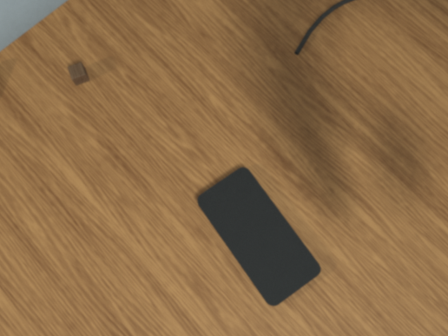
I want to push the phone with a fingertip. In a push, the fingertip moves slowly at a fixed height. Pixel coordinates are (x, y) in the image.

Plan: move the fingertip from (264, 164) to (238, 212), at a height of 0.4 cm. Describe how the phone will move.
It slides, and turns counterclockwise by about 30° (seen from above).
